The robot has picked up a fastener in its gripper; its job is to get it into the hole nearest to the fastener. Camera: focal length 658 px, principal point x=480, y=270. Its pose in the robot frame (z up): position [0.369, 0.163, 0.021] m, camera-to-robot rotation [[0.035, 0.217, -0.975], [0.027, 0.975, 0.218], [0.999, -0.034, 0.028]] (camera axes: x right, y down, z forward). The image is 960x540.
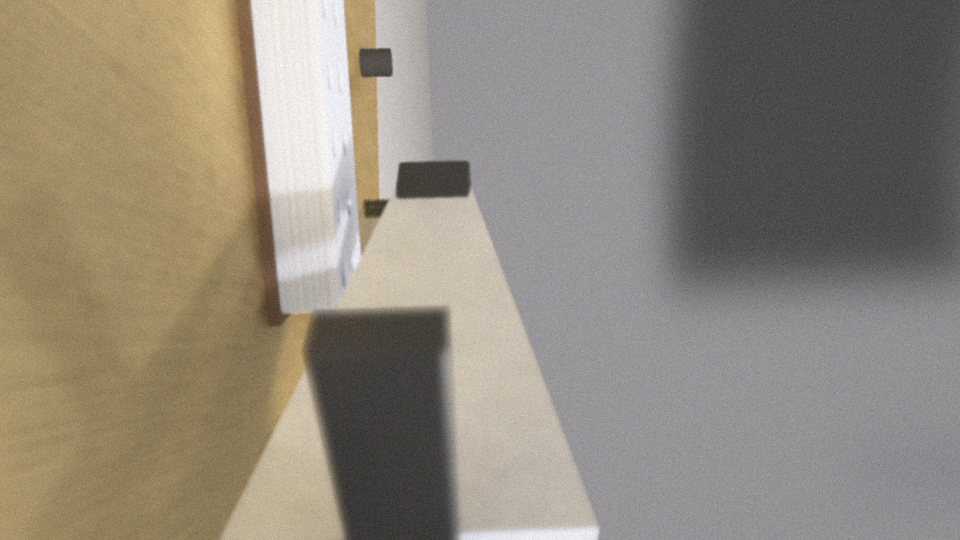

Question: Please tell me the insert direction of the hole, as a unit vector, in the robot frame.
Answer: [0.00, 0.00, -1.00]
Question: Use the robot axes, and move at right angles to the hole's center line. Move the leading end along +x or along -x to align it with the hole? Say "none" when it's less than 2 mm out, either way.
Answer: none
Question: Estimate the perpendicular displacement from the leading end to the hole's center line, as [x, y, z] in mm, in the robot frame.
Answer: [0.4, 0.2, 0.0]
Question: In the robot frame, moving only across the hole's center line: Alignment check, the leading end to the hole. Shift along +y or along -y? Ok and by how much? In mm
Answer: 0 mm
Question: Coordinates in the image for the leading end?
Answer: x=364, y=209
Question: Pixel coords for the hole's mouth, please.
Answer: x=339, y=210
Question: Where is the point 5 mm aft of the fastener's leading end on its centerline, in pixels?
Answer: x=382, y=208
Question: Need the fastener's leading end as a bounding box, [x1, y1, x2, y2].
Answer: [362, 198, 365, 219]
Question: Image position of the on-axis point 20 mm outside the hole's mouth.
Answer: x=411, y=208
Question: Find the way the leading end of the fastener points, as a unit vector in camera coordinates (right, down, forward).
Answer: [-1.00, 0.03, -0.03]
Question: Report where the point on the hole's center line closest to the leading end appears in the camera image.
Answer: x=363, y=209
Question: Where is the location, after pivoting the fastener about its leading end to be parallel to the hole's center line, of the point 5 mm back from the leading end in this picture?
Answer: x=382, y=208
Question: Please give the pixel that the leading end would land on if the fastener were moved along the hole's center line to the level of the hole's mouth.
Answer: x=339, y=209
